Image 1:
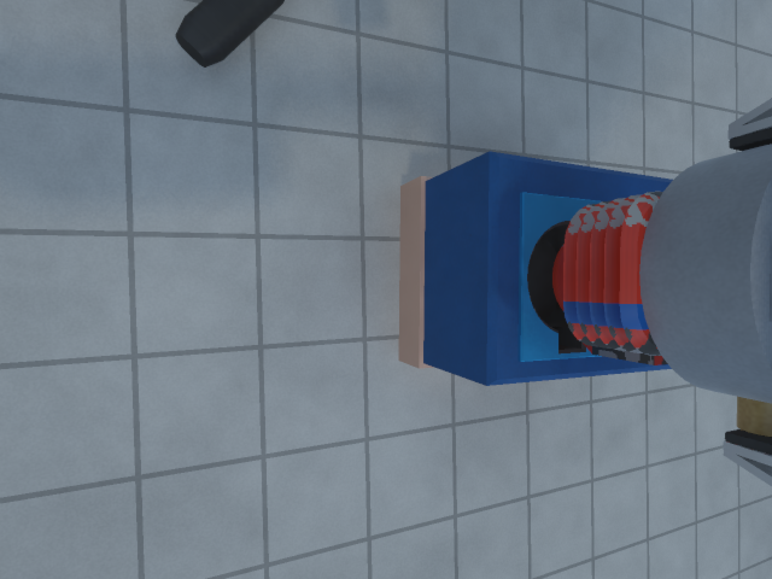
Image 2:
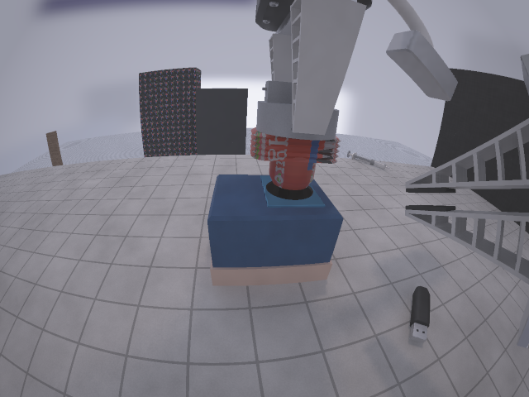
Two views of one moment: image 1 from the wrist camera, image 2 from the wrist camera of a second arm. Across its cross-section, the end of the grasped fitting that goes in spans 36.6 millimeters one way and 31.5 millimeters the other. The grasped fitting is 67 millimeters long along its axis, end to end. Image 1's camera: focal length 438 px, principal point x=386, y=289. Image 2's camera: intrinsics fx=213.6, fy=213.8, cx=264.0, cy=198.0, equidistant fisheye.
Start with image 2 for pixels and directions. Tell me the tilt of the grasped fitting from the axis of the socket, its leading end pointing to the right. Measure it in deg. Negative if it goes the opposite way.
0
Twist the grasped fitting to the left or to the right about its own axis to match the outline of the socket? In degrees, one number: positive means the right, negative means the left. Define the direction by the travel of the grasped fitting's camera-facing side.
0
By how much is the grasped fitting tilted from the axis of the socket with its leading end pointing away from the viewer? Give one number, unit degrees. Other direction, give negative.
0
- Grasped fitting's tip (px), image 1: x=587, y=277
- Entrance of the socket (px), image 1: x=573, y=278
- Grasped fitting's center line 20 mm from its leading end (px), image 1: x=653, y=276
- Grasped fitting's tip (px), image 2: x=290, y=182
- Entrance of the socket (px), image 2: x=289, y=188
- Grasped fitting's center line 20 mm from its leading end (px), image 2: x=293, y=155
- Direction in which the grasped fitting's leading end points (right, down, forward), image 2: [-0.06, 0.88, 0.47]
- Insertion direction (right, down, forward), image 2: [-0.06, 0.88, 0.47]
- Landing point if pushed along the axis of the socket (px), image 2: x=289, y=188
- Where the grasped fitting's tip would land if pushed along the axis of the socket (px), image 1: x=573, y=278
